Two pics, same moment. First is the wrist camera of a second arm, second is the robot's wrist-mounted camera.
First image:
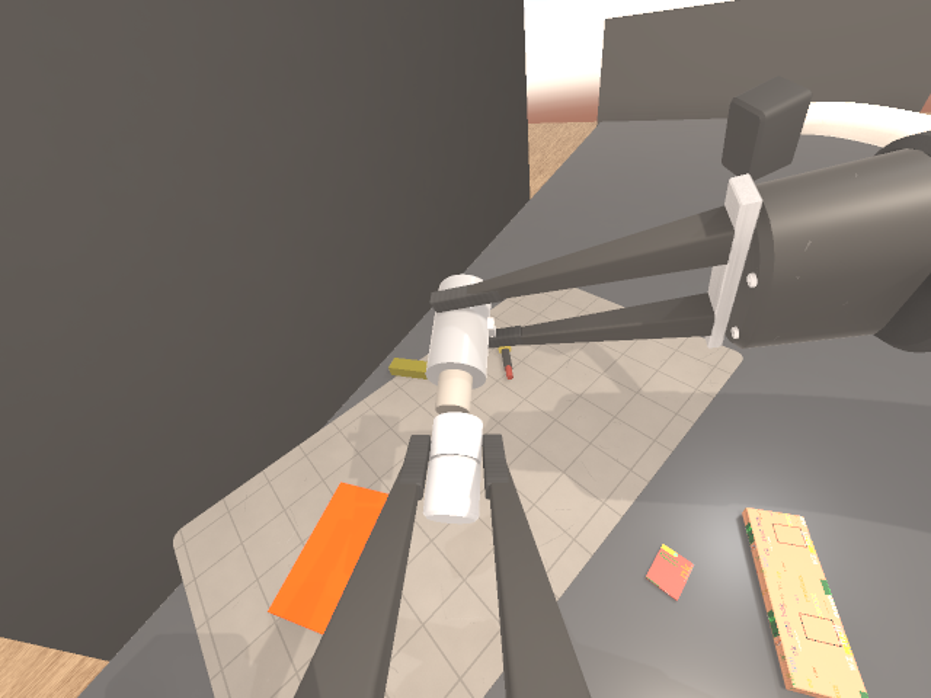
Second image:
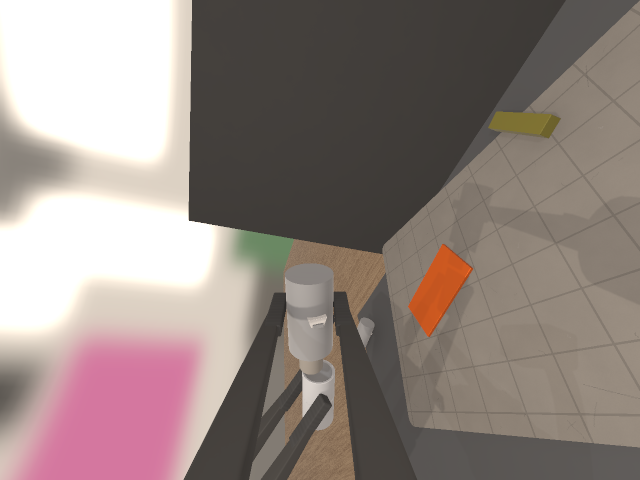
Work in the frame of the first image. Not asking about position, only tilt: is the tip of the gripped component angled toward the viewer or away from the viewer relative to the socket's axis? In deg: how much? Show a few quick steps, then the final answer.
Tip at (452, 411)
50 mm back along its center line: (461, 321)
If it were straight, that would be at (460, 323)
The difference has a component of 1.9 px toward the viewer
At about 1.16 px/mm, that's 1.9 / 1.16 = 1.6 mm
Its rear end leans asin(1.6 / 50) = 2° that way, so its tip points away from the viewer
=> Away, 2°
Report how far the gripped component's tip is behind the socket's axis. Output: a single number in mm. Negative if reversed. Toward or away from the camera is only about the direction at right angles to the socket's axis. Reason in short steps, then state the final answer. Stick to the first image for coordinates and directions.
The first image: tip at (452, 411), socket at (458, 421)
The second image: tip at (311, 365), socket at (318, 370)
Let g be the gap along the axis, d the offset away from the first image's camera, and s the offset to the right in the first image
s ≈ -3.1 mm
In the first image it looks 4.4 mm out along the axis: 0.93 g - 0.38 d = 4.4
In the second image it looks -5.1 mm across the axis (right is positive): 0.9 d + 0.44 s = -5.1
Solving: g = 3.0 mm, d = -4.2 mm
=> -4.2
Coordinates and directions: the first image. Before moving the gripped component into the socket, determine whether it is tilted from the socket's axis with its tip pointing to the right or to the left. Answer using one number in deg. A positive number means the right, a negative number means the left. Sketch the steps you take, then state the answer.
Tip at (452, 411)
50 mm back along its center line: (461, 321)
If it were straight, that would be at (460, 323)
The difference has a component of 1.8 px to the right
At about 1.92 px/mm, that's 1.8 / 1.92 = 0.9 mm
Its rear end leans asin(0.9 / 50) = 1° that way, so its tip points to the left
=> -1
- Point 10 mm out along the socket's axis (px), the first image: (459, 401)
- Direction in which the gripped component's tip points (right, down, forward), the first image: [-0.08, 0.85, -0.52]
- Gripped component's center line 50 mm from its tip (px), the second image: (309, 301)
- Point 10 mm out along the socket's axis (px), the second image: (318, 358)
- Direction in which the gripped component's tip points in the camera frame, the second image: [0.01, 0.95, 0.32]
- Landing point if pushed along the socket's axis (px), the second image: (311, 369)
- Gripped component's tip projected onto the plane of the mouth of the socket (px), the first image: (451, 417)
